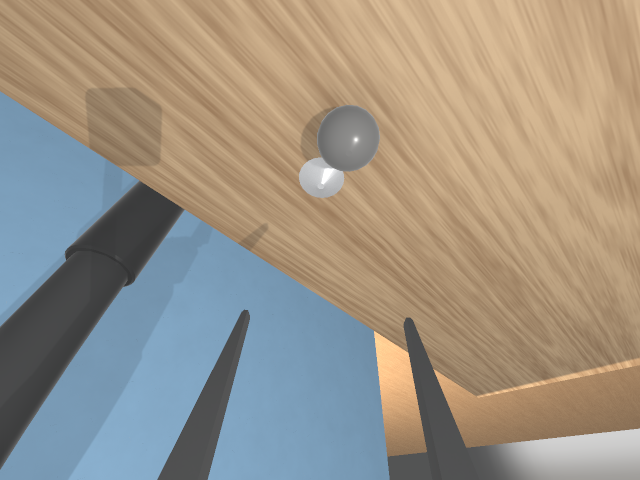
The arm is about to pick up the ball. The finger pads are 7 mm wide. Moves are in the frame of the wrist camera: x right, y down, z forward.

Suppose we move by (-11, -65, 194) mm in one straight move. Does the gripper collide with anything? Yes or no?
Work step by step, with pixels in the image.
Path of the gripper's tip: (326, 316) to (312, 214)
Height above the table: 191 mm to 5 mm
Nothing is in the way.
Answer: No

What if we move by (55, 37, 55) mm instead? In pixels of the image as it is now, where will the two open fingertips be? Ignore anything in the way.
(354, 346) and (463, 352)

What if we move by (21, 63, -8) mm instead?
(294, 466) and (461, 477)
